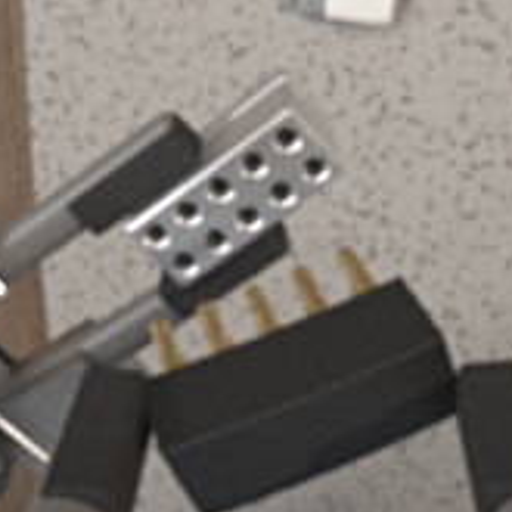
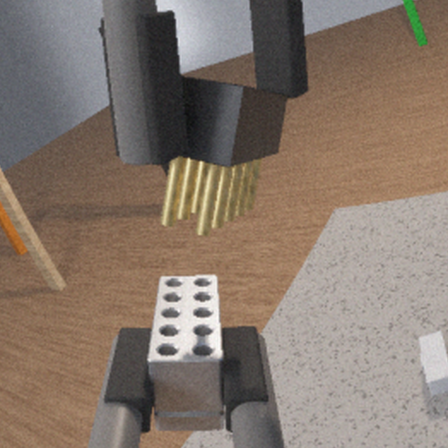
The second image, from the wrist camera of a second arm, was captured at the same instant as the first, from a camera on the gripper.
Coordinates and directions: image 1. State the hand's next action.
Swing the gripped pin connector's back end 13° left and 3° closer to the camera, pivoting on its leading end. Twist it 22° counterclockwise, as seen from its back end. Move the gripped pin connector 4.2 mm left and 5.4 mm closer to the camera. Then push it straight in.
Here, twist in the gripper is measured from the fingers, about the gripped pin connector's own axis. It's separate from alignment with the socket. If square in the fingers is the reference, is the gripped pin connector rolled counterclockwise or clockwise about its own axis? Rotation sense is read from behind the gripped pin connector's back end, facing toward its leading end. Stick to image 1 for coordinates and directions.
Counterclockwise
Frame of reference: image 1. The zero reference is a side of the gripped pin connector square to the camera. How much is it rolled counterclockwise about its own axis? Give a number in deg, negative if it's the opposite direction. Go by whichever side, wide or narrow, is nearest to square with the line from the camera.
0
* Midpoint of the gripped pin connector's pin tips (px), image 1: (260, 308)
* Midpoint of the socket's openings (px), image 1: (234, 203)
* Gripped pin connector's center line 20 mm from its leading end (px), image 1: (297, 386)
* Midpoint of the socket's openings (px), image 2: (187, 312)
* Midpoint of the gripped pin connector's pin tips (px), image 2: (211, 216)
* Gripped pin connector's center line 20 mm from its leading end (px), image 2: (226, 132)
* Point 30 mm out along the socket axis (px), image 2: (181, 205)
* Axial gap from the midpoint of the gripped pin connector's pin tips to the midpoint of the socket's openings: 27.3 mm
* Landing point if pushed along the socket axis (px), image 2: (214, 312)
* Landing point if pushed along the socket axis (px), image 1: (257, 228)
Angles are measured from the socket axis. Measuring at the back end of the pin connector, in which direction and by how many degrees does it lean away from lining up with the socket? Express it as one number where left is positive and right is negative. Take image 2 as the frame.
-11°
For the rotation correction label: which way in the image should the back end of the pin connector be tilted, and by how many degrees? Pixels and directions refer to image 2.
Left, 11°
